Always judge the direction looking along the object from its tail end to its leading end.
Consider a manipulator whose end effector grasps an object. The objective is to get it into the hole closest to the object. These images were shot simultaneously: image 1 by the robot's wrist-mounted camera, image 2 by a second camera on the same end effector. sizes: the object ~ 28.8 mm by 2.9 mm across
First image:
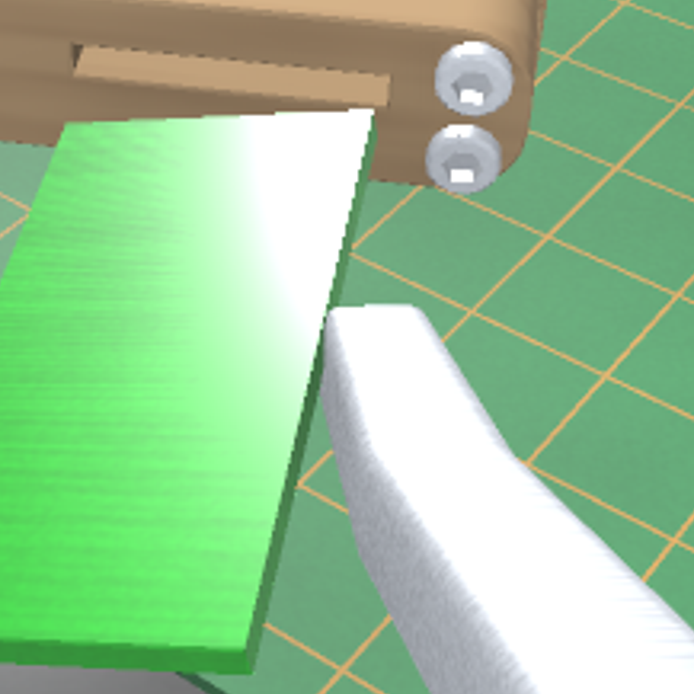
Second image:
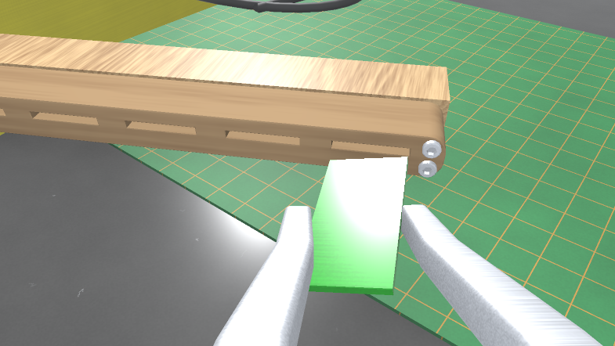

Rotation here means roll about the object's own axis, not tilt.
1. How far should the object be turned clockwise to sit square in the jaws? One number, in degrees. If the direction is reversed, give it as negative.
12.9
